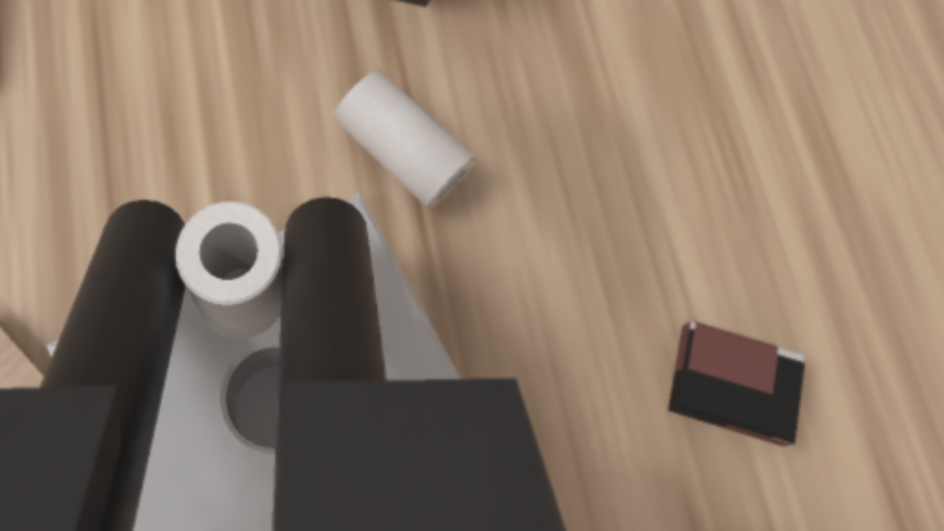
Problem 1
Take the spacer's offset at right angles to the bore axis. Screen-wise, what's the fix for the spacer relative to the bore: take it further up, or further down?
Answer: Take it further down on the screen.
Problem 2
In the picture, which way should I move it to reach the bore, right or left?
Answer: right
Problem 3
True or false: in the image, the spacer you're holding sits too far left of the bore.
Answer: True
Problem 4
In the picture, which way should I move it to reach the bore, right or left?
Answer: right
